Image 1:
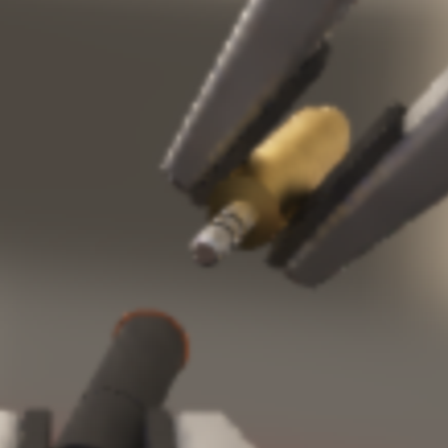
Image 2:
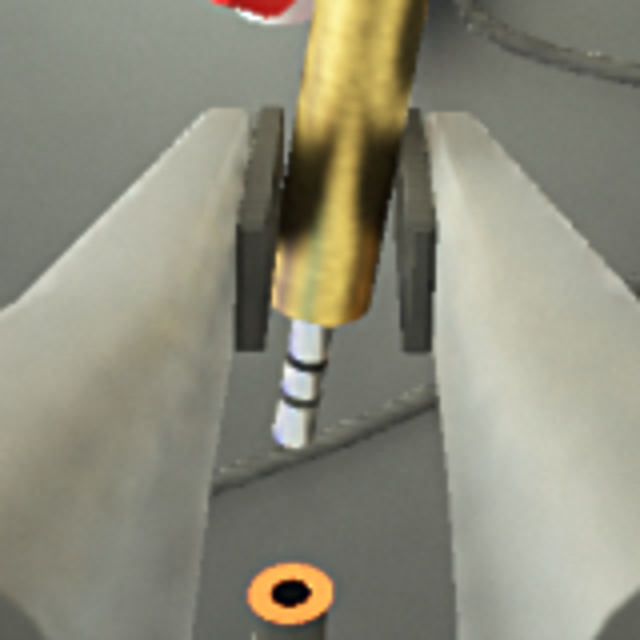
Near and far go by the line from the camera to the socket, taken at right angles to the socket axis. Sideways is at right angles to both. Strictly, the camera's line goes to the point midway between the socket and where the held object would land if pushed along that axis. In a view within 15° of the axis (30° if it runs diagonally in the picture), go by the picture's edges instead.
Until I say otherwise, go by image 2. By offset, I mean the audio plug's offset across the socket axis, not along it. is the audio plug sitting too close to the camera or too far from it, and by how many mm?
too close to the camera, 3 mm
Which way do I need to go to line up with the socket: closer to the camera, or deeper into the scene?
Deeper into the scene.
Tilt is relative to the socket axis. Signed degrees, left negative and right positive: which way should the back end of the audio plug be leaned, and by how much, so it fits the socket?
-8°
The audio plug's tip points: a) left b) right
a
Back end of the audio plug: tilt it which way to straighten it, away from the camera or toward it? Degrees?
Away from the camera, 3°
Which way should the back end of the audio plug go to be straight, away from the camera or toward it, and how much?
Away from the camera, 3 degrees.
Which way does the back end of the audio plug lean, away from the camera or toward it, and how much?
Toward the camera, 3 degrees.
